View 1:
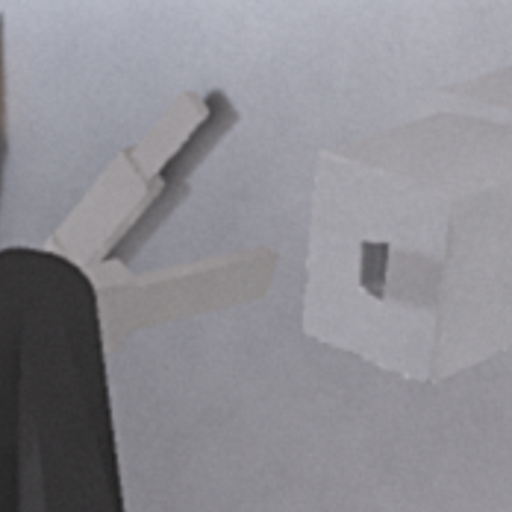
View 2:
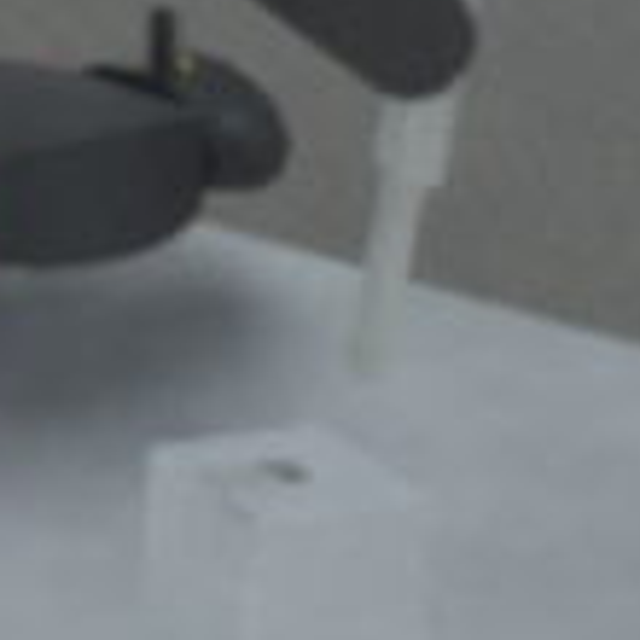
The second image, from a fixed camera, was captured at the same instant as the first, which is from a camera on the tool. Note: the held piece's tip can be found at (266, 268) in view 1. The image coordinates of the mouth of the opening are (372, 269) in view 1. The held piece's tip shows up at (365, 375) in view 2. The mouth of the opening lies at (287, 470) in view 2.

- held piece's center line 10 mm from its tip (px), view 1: (171, 291)
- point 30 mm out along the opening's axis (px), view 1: (120, 372)
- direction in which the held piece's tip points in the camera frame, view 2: [-0.20, 0.98, 0.10]
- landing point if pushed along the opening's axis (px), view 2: (362, 459)
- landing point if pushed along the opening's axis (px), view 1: (315, 249)
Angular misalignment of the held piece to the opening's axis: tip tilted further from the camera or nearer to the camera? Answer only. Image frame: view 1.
nearer
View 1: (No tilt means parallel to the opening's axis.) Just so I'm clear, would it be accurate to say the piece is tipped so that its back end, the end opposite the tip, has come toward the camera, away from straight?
No
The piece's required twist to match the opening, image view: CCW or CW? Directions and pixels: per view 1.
CCW
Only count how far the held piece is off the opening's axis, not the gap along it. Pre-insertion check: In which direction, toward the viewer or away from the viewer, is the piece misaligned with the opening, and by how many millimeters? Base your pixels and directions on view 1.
Away from the viewer, 5.2 mm
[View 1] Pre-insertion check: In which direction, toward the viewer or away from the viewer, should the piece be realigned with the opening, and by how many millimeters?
Toward the viewer, 5.2 mm
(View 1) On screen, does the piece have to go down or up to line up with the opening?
Down
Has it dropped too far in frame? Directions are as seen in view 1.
No
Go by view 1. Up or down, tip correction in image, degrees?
Up 6°
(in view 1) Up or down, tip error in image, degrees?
Down 6°
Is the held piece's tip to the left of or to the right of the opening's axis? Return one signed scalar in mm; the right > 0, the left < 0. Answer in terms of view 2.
+5.5
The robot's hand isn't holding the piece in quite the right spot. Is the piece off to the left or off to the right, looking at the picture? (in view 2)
It's off to the right.
